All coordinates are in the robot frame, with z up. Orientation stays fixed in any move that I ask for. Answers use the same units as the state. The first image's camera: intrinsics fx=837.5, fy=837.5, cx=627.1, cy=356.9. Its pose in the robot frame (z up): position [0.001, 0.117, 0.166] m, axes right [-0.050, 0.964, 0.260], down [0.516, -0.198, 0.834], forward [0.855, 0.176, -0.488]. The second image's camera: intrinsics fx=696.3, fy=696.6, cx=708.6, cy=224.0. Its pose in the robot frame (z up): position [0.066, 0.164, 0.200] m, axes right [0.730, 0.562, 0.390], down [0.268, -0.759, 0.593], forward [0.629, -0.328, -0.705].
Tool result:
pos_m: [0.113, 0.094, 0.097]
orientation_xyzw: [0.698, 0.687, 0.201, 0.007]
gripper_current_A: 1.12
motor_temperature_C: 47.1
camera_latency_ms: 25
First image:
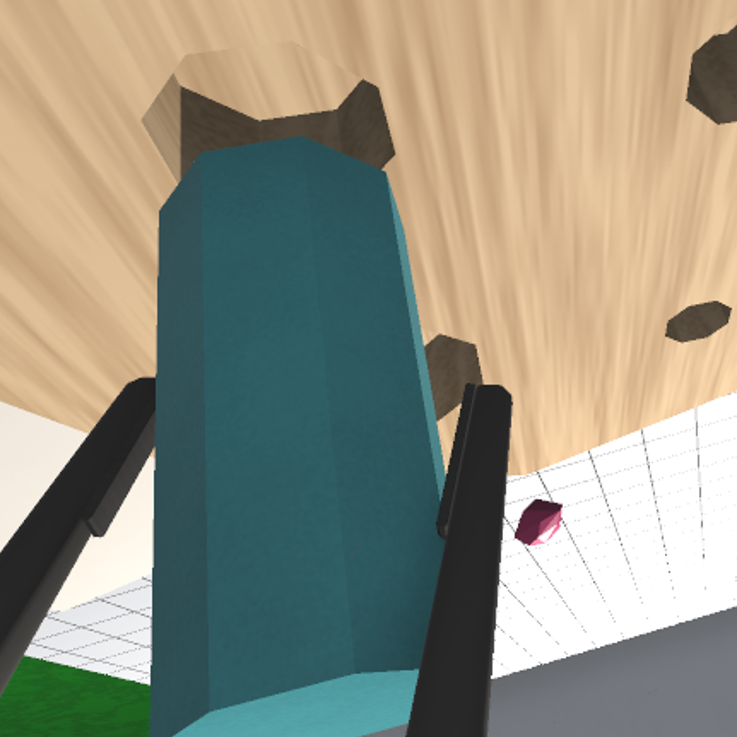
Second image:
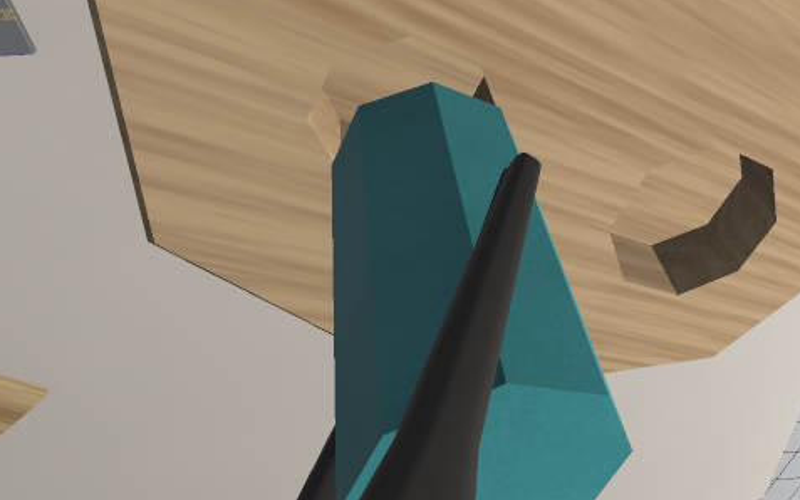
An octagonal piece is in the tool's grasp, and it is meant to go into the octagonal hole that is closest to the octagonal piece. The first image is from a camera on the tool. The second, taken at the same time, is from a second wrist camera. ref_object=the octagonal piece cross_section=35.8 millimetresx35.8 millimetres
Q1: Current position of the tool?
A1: [0.113, 0.094, 0.097]
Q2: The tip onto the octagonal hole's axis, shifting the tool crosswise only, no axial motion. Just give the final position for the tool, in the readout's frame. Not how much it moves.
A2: [0.110, 0.094, 0.097]
